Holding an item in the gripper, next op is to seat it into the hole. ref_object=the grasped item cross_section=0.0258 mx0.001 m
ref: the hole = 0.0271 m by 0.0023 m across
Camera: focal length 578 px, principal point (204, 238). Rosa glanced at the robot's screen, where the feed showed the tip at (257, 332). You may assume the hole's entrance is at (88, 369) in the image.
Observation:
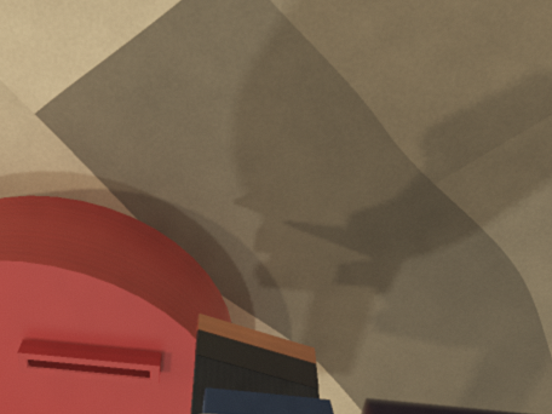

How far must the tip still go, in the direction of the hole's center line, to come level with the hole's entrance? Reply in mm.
0.8 mm
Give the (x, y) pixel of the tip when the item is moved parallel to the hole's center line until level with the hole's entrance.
(257, 329)
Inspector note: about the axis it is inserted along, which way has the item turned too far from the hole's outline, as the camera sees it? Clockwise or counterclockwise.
clockwise
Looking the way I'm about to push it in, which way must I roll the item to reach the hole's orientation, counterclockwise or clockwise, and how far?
Counterclockwise, 17.0°.
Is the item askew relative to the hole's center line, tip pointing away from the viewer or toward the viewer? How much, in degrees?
Toward, 7.4°
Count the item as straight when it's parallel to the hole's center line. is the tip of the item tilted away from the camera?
no
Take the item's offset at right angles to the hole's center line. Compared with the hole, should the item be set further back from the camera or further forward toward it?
Further back
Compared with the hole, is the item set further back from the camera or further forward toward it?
Further forward
